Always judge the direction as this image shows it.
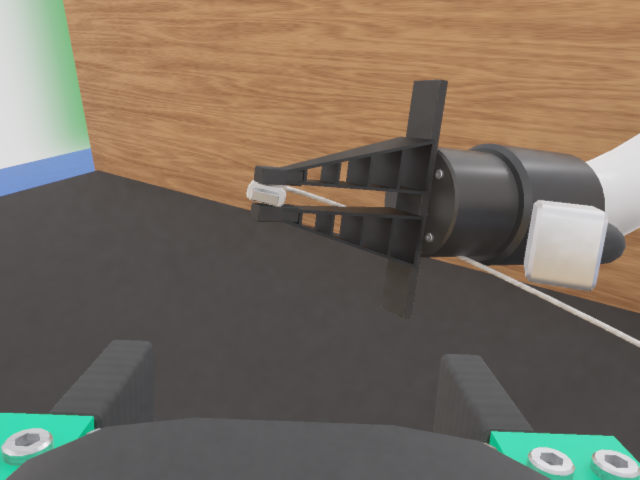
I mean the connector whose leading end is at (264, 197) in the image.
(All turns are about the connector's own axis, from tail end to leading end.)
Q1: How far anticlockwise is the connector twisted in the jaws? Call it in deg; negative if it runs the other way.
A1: -7

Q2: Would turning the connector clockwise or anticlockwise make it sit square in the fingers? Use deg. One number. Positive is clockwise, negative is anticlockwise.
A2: -7
